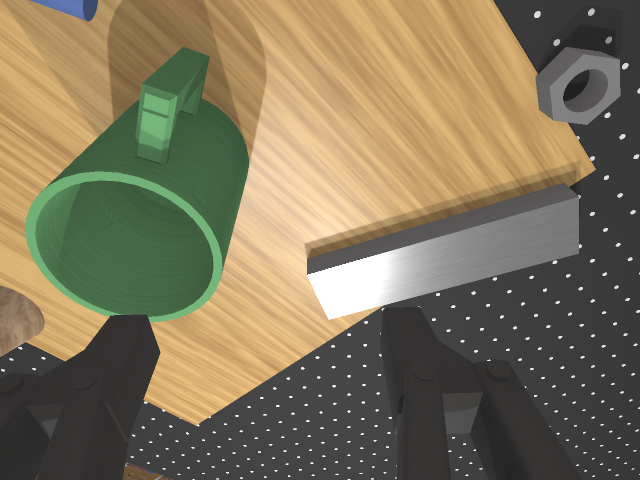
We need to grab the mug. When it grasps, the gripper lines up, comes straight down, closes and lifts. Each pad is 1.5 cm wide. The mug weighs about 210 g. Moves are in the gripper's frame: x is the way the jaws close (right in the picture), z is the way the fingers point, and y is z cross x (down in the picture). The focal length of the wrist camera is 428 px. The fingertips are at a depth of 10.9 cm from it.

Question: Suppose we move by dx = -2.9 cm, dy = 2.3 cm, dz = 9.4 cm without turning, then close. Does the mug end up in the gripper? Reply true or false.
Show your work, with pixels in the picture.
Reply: Open fingertips: (163, 216) and (288, 212)
Their height above the table: 5.9 cm
Way in: clear.
The fingers overlap it by 3.3 cm from their tips.
Width at the pads: 0.6 cm
Once gripped, the pads press on it about 10° from head-on.
Weight: about 210 g
Center of mass: (165, 181), 3.4 cm horizontally from the middle of where it's gripped
The pads can hold that.
Answer: true

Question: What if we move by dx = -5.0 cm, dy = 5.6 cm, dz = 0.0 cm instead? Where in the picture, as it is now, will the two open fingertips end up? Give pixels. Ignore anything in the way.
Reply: (44, 454) and (220, 449)

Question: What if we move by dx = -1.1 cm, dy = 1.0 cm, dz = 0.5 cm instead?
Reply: (127, 346) and (335, 340)

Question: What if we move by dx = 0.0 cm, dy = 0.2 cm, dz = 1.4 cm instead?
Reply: (170, 303) and (374, 298)

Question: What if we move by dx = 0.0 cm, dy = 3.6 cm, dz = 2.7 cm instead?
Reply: (201, 347) and (364, 342)

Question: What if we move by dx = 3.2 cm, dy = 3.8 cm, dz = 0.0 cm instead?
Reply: (289, 417) and (477, 412)

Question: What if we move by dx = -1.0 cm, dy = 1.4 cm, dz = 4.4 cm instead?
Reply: (173, 267) and (335, 263)

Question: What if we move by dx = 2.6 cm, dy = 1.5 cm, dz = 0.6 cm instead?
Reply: (263, 350) and (465, 345)

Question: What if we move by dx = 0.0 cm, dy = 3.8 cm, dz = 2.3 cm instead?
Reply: (199, 359) and (365, 354)
